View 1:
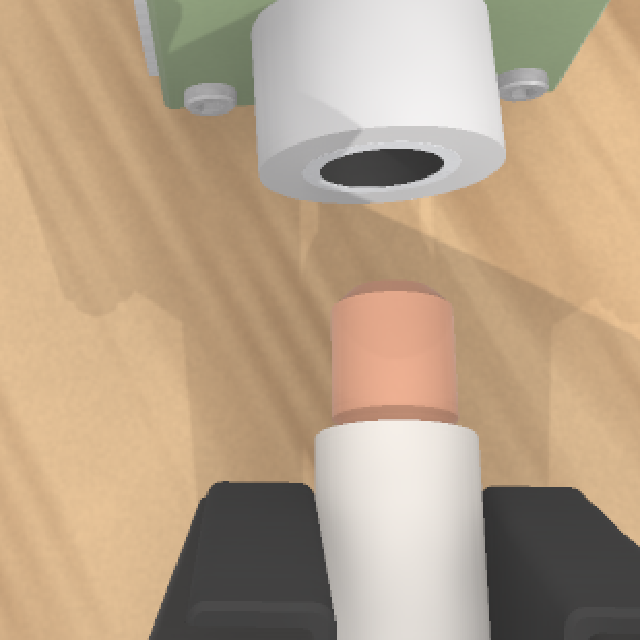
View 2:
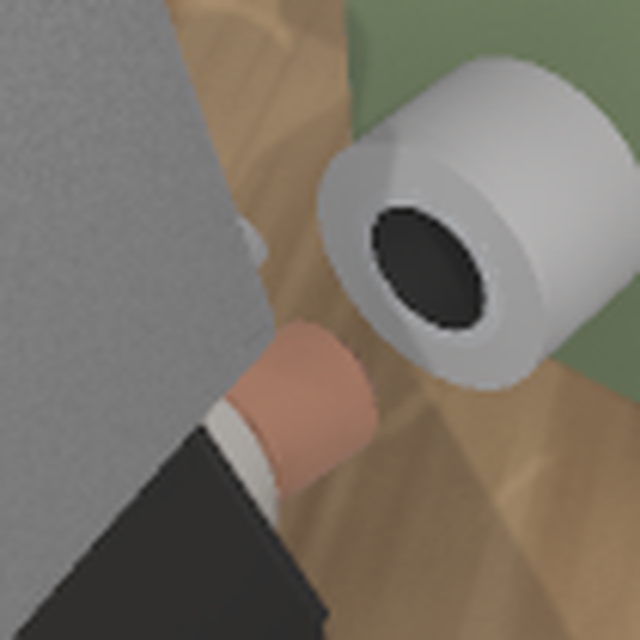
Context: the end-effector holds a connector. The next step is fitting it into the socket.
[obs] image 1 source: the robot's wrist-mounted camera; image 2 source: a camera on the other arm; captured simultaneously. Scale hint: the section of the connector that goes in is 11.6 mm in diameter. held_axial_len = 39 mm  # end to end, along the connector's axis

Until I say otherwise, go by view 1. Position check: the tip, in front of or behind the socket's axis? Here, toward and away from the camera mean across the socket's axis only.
behind

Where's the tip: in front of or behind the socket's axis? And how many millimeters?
3 mm behind

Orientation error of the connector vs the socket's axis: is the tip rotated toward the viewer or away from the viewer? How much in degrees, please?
7° away

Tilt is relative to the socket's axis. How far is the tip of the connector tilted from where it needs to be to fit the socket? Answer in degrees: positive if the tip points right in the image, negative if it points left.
+3°

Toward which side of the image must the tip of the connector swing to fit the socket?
Left
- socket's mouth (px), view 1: [381, 168]
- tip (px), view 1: [391, 293]
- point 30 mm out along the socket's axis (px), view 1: [409, 486]
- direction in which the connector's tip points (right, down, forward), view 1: [0.02, -0.90, 0.43]
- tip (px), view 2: [339, 376]
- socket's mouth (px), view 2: [427, 269]
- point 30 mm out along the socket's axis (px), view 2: [174, 484]
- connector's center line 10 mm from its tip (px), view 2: [248, 435]
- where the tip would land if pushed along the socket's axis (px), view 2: [431, 298]
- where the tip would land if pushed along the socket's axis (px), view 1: [381, 178]

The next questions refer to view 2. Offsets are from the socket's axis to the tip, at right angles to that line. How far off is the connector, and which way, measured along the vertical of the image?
2 mm toward the bottom

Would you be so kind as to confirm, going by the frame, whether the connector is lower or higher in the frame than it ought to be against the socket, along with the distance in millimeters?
Lower, 2 mm
